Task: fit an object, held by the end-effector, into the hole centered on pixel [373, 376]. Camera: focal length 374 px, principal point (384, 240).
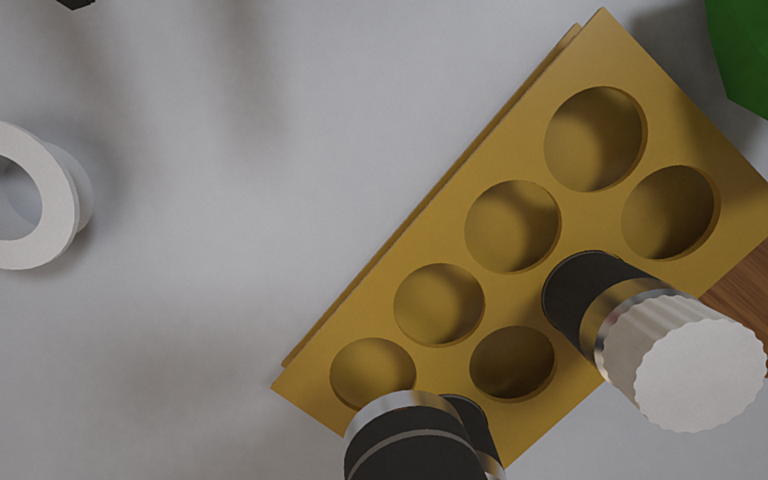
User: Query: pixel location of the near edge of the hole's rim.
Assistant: (372, 337)

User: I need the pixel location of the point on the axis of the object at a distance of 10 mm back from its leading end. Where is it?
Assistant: (410, 469)

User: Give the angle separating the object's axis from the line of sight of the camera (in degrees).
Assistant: 47°

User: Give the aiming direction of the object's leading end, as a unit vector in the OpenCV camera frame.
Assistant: [-0.15, -0.31, 0.94]

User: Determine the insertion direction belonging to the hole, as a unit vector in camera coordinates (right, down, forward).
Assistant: [0.00, -0.25, 0.97]

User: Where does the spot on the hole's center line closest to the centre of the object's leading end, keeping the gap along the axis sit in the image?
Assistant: (368, 466)

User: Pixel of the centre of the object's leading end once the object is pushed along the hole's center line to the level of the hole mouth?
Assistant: (397, 351)

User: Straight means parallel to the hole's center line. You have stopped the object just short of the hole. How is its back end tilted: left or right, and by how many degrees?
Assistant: Right, 8°

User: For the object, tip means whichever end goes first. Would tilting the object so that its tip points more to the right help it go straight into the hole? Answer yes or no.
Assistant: yes

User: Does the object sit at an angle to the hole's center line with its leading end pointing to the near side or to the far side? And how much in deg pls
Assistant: Near side, 3°

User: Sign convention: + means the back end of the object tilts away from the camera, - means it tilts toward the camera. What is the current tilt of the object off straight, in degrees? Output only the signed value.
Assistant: +3

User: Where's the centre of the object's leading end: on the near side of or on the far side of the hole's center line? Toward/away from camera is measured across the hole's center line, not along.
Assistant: Near side
